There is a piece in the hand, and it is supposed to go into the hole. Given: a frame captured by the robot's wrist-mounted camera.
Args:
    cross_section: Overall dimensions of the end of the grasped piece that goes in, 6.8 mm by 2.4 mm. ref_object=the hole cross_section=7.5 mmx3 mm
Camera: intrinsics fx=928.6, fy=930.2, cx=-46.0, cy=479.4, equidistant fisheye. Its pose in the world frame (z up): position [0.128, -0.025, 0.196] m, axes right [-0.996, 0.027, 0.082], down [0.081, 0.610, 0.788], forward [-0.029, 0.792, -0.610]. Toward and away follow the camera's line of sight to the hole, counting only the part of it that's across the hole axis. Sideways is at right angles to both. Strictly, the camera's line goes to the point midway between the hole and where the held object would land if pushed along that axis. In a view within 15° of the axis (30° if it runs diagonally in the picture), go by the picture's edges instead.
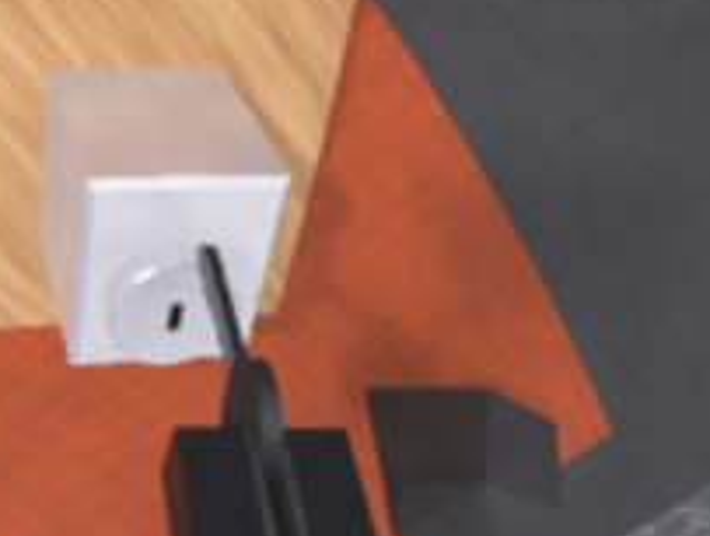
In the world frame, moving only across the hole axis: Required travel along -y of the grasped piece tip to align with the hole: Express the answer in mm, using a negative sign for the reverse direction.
-18.7

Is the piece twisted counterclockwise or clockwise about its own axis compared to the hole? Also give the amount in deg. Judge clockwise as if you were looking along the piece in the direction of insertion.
Can't tell exactly from this view: somewhere between 14° clockwise and 20° counterclockwise. I'd look again from closer, or from another side.

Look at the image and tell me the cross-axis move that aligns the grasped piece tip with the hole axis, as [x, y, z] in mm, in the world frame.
[2.4, 18.7, 0.0]

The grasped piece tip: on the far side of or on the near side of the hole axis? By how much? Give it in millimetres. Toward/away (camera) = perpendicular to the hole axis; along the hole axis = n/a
15.9 mm to the near side

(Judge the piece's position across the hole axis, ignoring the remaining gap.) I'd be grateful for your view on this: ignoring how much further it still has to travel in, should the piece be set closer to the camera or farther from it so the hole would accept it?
farther

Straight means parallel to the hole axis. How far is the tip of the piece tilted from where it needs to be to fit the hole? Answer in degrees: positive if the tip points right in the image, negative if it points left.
+5°

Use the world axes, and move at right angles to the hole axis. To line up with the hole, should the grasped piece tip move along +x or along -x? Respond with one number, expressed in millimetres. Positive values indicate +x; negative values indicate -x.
+2.4

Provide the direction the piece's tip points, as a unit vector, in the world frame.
[-0.08, -0.05, -1.00]

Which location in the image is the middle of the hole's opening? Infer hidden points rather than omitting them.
(175, 316)

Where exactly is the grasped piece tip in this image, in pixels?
(203, 247)

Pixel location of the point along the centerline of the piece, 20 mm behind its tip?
(224, 325)

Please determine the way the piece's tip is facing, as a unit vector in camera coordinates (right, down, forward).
[0.00, -0.82, 0.57]

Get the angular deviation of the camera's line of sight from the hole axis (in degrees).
46

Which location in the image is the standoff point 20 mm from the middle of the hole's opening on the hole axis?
(200, 390)

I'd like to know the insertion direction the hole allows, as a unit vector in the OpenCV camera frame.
[-0.08, -0.79, 0.61]

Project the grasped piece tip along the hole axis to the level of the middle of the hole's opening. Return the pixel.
(201, 242)

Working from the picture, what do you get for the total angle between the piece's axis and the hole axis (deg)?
5
